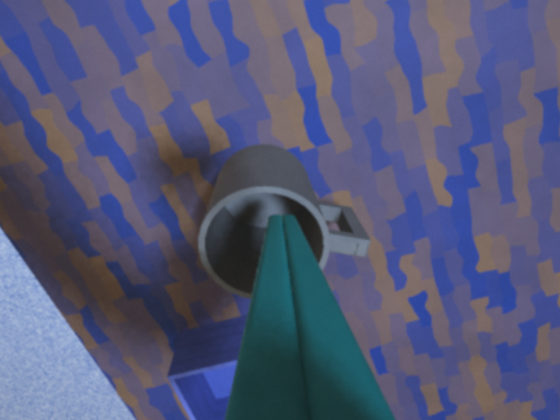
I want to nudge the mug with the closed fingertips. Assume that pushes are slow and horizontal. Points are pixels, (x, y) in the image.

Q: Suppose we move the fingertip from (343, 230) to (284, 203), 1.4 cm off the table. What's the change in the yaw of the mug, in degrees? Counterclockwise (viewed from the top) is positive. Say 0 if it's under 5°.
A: 0
